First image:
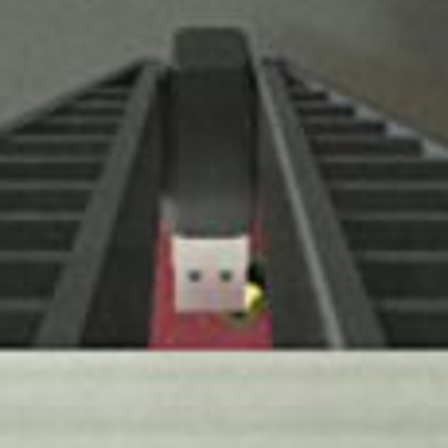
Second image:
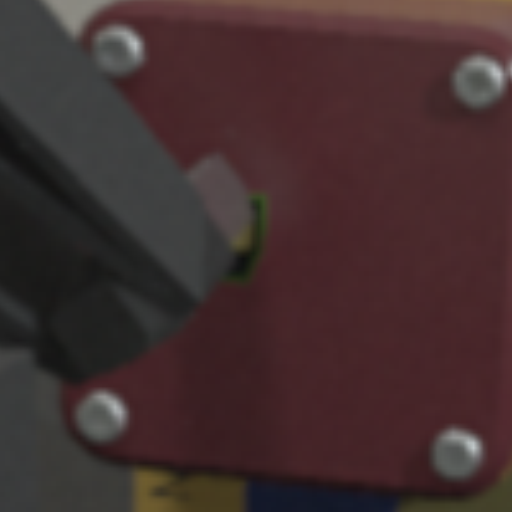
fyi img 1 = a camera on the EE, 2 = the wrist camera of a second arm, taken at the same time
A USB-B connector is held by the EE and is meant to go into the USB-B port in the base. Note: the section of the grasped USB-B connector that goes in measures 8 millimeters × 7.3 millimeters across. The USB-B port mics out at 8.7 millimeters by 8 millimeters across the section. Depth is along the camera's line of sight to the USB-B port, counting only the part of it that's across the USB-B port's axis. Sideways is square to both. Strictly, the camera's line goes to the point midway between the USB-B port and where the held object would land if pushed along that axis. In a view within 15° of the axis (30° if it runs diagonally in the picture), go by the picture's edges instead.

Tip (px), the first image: [210, 291]
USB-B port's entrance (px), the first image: [231, 281]
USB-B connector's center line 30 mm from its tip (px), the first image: [210, 81]
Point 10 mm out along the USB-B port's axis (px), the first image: [220, 227]
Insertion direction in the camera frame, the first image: [0.13, 0.71, 0.69]
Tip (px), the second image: [211, 201]
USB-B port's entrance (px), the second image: [217, 236]
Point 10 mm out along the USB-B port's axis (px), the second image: [187, 250]
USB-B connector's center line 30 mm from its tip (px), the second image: [114, 313]
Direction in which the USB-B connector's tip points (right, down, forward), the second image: [0.19, -0.37, 0.91]
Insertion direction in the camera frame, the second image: [0.18, -0.16, 0.97]
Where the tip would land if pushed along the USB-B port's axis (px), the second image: [218, 198]
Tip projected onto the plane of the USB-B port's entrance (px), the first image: [213, 303]

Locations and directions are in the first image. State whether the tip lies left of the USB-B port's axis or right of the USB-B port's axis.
Left

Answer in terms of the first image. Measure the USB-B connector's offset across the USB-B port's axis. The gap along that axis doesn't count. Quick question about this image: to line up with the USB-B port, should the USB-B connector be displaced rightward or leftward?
It should be displaced rightward.

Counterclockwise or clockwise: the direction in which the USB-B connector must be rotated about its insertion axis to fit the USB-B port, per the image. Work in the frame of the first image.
clockwise

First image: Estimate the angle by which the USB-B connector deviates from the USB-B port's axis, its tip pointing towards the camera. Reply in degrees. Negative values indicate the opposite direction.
9

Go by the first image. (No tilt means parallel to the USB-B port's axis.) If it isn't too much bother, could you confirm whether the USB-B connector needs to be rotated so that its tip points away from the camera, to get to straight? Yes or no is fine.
Yes

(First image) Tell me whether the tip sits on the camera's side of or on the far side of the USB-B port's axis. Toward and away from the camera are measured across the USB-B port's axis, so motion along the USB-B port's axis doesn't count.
Camera's side

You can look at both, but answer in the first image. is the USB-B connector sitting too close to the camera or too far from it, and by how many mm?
too close to the camera, 3 mm
